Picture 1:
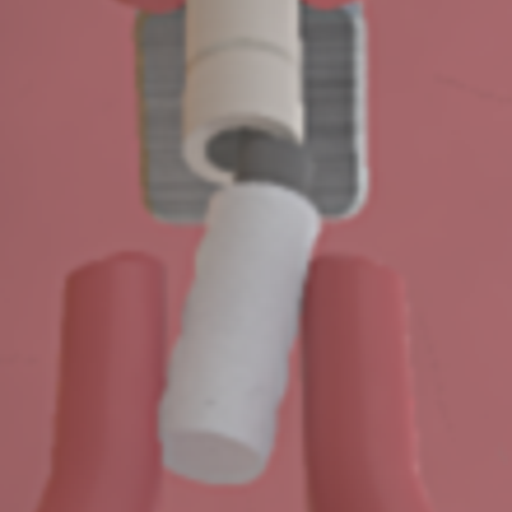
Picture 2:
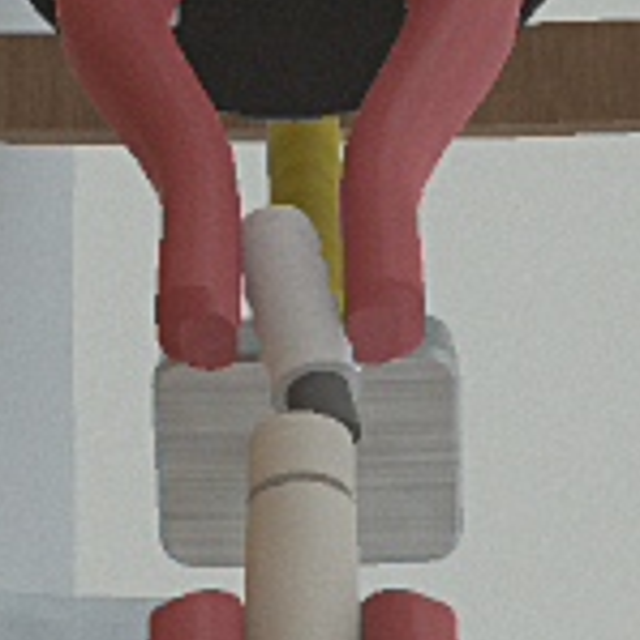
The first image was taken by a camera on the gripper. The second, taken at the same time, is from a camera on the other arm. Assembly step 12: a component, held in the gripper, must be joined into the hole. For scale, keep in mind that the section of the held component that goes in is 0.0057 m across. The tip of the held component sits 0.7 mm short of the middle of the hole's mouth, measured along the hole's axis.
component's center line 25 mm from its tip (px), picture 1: [212, 436]
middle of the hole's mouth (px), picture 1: [243, 151]
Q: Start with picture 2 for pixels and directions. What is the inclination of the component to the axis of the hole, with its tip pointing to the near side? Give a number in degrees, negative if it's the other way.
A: -1.0
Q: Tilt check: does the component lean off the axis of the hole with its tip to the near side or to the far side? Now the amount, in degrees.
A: far side, 1.0°
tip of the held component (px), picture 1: [276, 158]
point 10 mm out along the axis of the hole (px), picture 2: [299, 362]
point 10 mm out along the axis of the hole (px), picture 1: [243, 255]
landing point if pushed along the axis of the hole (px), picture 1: [276, 151]
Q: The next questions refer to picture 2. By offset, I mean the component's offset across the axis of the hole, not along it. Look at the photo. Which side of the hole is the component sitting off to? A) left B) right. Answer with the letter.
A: B
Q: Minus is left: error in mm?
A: 2.5 mm
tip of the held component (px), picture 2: [330, 438]
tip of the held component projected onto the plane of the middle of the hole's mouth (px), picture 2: [330, 444]
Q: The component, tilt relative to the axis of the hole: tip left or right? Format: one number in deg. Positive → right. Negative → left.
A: 10.7
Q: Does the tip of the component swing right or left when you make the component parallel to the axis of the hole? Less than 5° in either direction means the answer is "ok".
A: left
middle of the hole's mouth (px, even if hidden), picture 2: [300, 445]
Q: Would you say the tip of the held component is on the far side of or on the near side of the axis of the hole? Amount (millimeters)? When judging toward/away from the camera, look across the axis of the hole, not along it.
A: near side, 0.1 mm
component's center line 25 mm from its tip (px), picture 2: [275, 245]
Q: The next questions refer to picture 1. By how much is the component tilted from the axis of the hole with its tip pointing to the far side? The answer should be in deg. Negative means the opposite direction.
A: -0.9
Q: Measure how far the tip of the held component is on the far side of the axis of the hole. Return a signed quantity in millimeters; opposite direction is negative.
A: 0.2
